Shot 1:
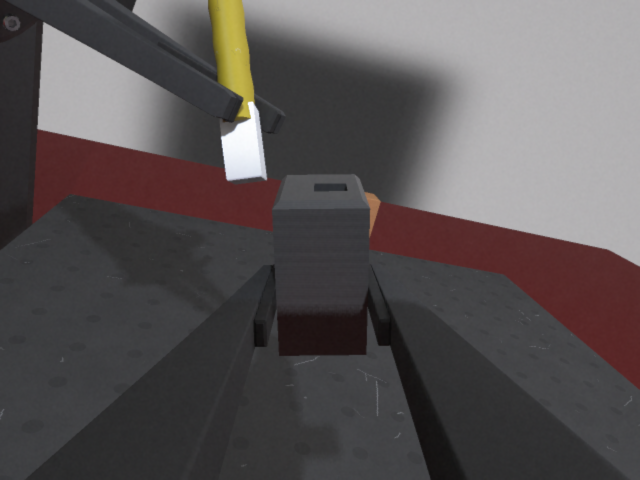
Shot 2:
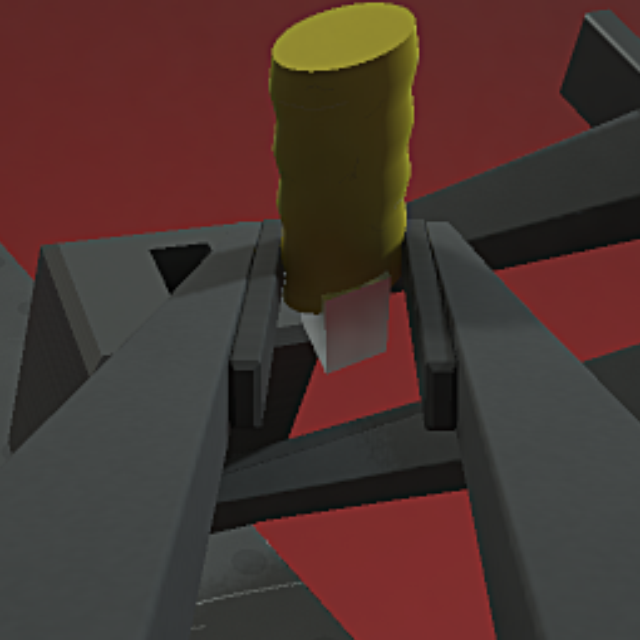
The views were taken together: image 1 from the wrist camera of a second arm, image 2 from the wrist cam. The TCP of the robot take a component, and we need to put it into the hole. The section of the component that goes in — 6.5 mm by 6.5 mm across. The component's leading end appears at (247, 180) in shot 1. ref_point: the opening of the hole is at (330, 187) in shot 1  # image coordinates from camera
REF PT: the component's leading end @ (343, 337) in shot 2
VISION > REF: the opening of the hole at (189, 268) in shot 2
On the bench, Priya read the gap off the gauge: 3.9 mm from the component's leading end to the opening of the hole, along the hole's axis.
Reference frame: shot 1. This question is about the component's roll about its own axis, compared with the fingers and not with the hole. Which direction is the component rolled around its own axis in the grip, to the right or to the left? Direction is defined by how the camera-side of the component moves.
Right
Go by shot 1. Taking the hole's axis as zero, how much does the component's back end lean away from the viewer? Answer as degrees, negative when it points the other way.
20
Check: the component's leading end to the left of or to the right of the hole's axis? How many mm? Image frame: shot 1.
Left, 16.6 mm
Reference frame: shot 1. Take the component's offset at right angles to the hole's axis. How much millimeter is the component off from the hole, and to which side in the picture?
16.6 mm to the left
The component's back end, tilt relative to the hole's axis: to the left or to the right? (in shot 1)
Left
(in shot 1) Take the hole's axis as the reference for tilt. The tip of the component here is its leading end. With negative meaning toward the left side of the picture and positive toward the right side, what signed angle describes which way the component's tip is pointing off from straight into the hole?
+5°
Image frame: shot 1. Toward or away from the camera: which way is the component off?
Toward the camera
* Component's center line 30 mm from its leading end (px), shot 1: (228, 24)
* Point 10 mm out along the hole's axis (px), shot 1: (330, 139)
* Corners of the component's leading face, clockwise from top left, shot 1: (226, 180), (261, 176), (267, 180), (234, 184)
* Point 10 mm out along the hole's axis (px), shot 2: (208, 197)
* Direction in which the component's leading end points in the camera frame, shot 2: [0.01, 0.64, 0.77]
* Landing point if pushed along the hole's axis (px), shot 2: (333, 363)
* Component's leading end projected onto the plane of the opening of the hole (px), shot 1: (248, 200)
